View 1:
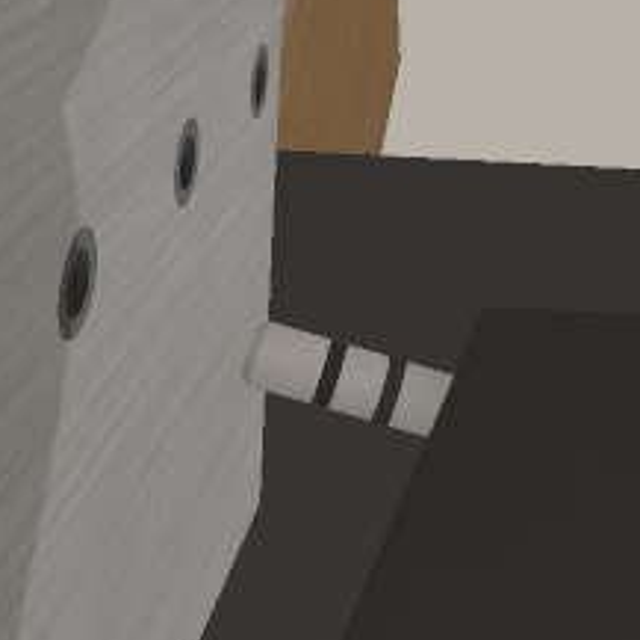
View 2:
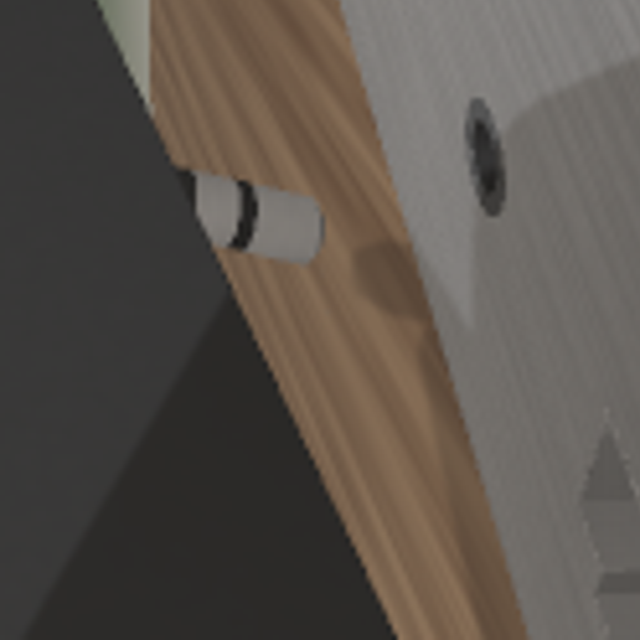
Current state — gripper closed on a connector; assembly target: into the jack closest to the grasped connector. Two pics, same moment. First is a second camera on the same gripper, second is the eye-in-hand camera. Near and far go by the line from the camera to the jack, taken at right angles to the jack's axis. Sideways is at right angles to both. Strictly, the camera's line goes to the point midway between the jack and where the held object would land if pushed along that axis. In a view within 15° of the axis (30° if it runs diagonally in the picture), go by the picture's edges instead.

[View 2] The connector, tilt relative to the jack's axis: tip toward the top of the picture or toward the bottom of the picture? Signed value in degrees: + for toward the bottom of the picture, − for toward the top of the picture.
13

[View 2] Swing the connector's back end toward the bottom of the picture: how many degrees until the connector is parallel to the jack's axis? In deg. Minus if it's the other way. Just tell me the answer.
13

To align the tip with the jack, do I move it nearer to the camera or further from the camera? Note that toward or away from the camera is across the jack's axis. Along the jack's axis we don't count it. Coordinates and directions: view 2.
Further

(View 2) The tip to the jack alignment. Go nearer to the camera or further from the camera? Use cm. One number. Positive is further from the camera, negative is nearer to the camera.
0.40

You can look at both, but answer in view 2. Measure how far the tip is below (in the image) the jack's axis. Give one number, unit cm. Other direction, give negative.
0.37

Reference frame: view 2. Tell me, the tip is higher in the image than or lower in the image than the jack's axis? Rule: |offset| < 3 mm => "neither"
Lower

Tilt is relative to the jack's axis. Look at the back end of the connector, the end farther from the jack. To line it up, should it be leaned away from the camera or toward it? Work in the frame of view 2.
Away

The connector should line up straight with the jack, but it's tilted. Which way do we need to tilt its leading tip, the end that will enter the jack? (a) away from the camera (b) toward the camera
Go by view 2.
b
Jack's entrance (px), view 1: (77, 282)
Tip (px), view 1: (249, 350)
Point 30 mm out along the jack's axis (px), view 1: (580, 308)
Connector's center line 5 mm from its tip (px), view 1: (334, 375)
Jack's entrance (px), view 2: (485, 156)
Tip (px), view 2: (315, 232)
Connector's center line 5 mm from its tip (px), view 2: (231, 213)
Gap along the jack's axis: 1.15 cm
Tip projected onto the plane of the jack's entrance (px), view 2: (518, 226)
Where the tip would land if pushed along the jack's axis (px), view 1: (44, 340)
